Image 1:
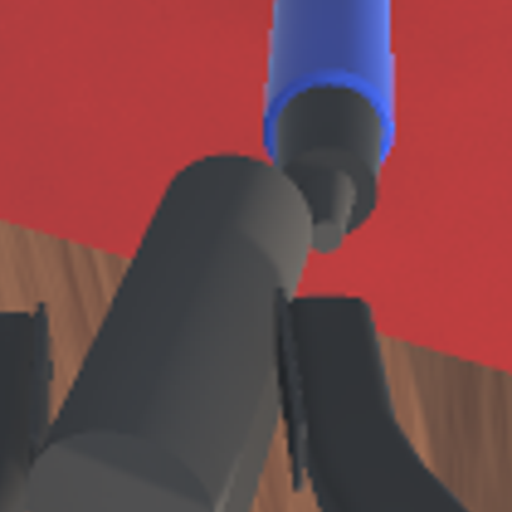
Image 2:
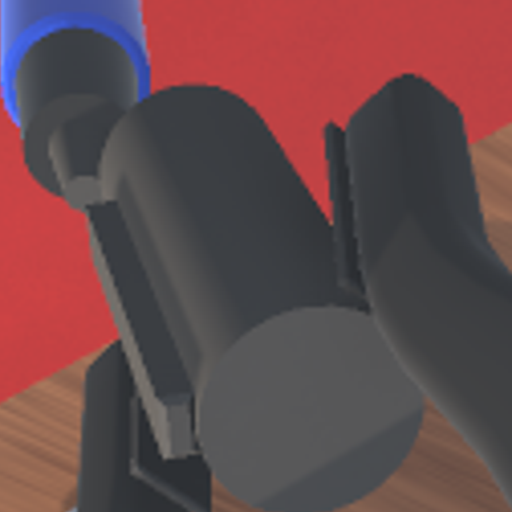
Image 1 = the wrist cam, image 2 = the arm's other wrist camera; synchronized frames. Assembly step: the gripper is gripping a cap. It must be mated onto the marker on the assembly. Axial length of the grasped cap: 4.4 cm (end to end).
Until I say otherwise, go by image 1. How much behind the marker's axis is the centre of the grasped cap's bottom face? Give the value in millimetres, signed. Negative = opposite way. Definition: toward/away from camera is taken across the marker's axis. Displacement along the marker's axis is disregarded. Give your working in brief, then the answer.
Image 1: leading end at [235, 223], marker at [325, 237]
Image 2: leading end at [188, 170], marker at [85, 194]
Let g be the gap along the axis, d the offset away from image 1's camera, and s the offset to the right in image 1
s ≈ -8.8 mm
In image 1 it looks -1.3 mm out along the axis: 0.51 g + 0.86 d + 0.04 s = -1.3
In image 2 it looks -1.3 mm out along the axis: 0.46 g - 0.64 d + 0.61 s = -1.3
Solving: g = 4.0 mm, d = -3.5 mm
Answer: -3.5

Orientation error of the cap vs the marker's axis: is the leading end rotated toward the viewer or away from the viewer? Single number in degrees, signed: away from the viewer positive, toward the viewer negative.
0
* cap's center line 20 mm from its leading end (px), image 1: [189, 337]
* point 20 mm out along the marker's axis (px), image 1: [321, 352]
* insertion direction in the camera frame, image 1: [0.10, -0.65, 0.75]
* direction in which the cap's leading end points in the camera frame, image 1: [0.24, -0.64, 0.73]
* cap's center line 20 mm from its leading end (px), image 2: [236, 265]
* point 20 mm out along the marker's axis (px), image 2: [95, 314]
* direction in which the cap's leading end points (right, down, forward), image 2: [-0.20, -0.49, 0.85]
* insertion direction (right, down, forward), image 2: [-0.10, -0.59, 0.80]
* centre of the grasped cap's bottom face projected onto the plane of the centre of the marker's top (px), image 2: [184, 148]
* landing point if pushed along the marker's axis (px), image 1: [238, 202]

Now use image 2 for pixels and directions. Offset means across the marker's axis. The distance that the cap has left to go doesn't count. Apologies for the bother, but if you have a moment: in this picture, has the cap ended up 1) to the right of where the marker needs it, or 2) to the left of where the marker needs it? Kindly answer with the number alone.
1

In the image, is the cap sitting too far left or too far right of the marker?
Right
